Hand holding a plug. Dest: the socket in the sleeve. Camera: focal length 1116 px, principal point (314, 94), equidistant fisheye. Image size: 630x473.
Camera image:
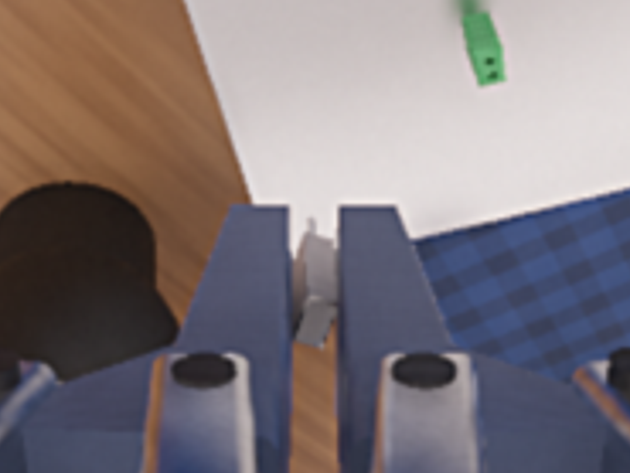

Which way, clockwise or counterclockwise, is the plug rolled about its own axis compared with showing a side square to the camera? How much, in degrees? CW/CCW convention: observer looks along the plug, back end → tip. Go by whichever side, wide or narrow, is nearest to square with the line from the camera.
Unclear from this view: probably between 36° clockwise and 4° counterclockwise. I'd look again from closer, or from another side.
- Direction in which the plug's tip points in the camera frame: [-0.04, -0.40, 0.91]
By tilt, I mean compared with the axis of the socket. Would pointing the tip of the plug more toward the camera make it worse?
No
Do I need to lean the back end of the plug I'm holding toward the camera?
No.
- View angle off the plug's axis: 31°
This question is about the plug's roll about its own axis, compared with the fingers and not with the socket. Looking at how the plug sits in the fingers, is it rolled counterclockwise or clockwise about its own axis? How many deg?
Unclear from this view: somewhere between 30° clockwise and 9° counterclockwise. A closer look or another angle would help.
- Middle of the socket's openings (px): (491, 68)
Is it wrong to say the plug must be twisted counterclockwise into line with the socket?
No
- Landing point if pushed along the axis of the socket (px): (290, 109)
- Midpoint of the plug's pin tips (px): (308, 228)
